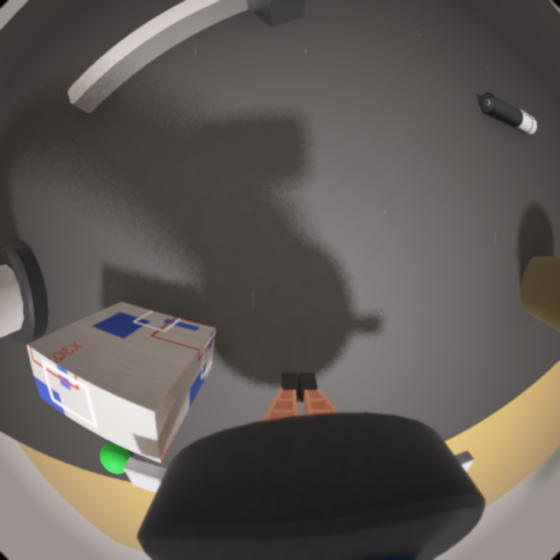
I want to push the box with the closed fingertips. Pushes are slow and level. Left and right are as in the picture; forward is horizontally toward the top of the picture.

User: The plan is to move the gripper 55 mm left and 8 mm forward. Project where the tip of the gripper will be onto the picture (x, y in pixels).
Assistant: [198, 362]

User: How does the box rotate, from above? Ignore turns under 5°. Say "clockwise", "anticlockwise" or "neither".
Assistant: neither
